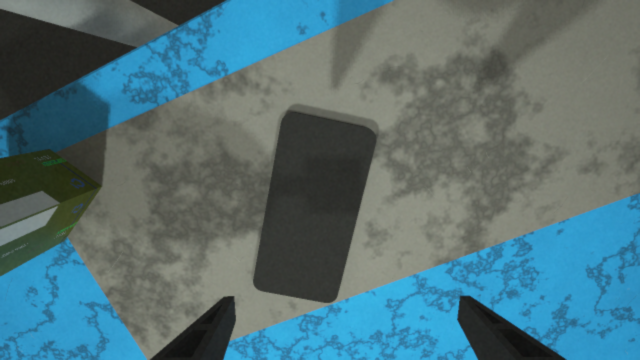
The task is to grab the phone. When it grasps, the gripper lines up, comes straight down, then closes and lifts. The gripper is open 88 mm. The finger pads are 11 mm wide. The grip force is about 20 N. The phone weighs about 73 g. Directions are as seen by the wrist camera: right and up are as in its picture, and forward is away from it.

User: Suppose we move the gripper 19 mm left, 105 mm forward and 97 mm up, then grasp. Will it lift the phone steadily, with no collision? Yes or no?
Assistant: No
